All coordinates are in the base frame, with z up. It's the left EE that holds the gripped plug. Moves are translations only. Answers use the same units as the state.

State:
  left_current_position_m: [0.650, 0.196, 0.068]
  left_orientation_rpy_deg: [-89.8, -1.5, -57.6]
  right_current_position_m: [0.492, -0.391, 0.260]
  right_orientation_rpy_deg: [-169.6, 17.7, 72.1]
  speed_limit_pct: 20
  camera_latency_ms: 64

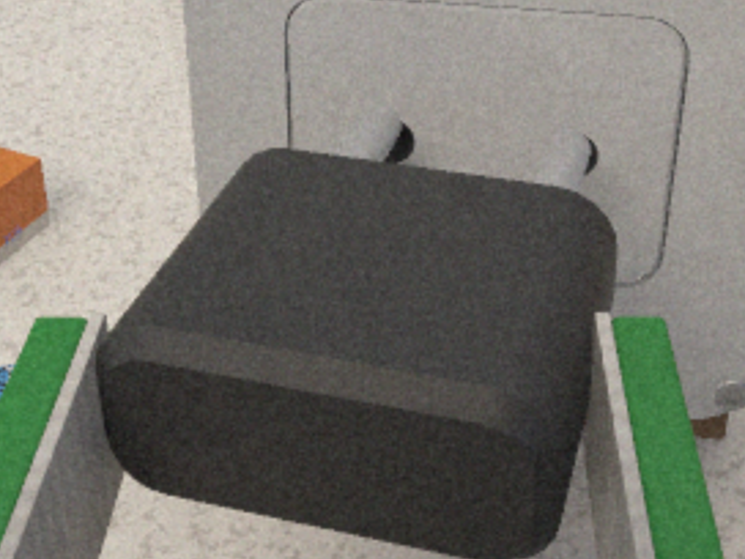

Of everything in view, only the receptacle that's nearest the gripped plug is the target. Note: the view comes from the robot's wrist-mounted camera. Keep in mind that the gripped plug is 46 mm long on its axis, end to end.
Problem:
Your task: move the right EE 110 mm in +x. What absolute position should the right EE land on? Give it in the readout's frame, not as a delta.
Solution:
[0.602, -0.391, 0.260]
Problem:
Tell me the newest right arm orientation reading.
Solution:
[-169.6, 17.7, 72.1]
